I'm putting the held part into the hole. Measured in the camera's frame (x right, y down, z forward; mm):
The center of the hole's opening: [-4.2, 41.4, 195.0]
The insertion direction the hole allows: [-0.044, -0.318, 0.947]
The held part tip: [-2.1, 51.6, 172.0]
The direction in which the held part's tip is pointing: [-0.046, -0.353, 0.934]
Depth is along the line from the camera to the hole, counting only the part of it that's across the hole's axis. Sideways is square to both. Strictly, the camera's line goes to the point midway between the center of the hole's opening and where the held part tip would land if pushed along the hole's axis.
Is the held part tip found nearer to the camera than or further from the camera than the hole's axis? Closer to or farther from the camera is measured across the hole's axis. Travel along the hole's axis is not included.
further
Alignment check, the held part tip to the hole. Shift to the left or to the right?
left
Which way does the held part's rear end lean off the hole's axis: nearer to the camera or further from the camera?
further
